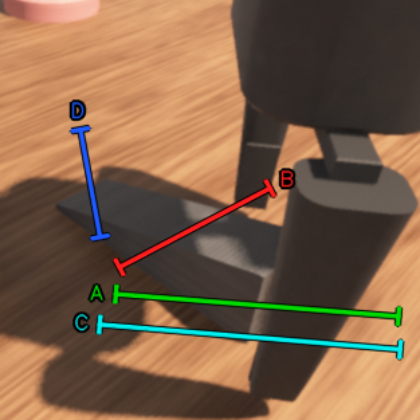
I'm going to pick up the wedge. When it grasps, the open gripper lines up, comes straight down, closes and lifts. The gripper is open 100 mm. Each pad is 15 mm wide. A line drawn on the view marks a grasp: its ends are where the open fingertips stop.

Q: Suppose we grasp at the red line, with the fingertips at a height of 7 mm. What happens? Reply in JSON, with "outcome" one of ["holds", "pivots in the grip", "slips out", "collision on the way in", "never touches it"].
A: {"outcome": "holds"}
